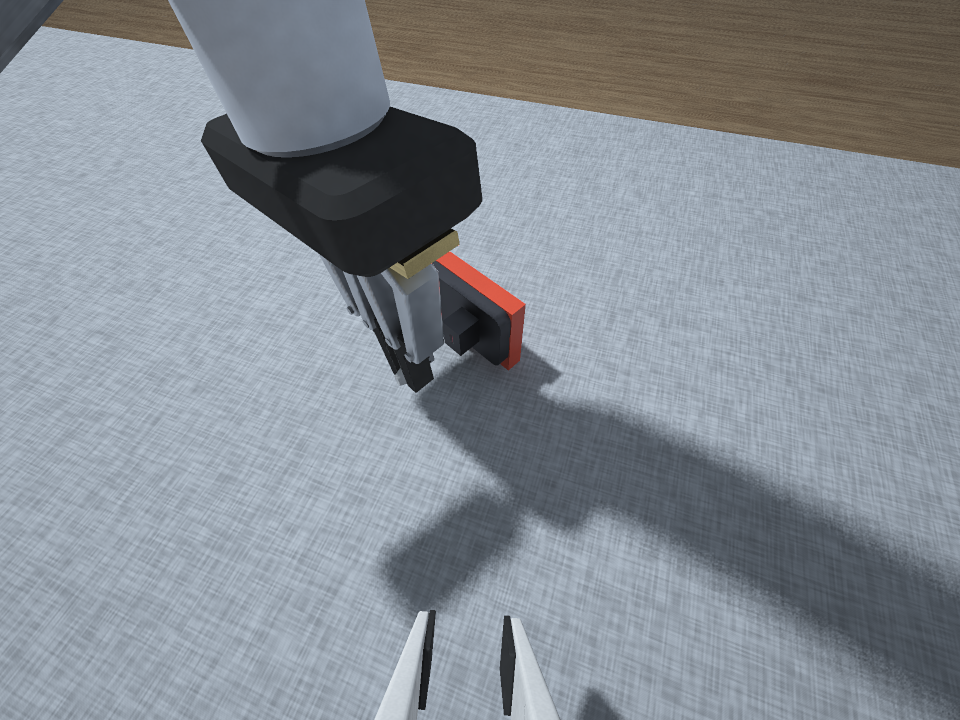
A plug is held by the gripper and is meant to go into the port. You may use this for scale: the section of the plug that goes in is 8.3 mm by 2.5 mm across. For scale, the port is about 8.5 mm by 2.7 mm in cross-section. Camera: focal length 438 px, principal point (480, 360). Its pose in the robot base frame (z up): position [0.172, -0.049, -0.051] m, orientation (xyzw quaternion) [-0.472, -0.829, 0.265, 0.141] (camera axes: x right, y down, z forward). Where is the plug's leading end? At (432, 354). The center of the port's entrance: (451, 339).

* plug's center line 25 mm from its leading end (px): (397, 380)
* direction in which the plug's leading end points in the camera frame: [0.72, -0.57, 0.39]
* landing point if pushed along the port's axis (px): (451, 340)

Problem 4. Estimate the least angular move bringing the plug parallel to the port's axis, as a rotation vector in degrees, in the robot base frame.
[0, 0, 1]

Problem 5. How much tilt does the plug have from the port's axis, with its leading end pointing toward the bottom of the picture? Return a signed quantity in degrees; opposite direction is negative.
+0.9

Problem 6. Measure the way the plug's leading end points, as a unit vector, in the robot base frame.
[-0.97, 0.26, 0.00]

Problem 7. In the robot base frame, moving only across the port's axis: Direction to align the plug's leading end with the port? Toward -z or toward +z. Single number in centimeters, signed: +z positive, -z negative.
+0.10

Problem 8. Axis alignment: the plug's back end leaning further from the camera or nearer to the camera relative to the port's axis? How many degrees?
further, 0.5 degrees

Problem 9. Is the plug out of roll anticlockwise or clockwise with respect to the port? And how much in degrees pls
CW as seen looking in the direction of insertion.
Hard to tell from this view: probably between 7.0 degrees clockwise and 26.0 degrees anticlockwise. A closer look or another angle would help.
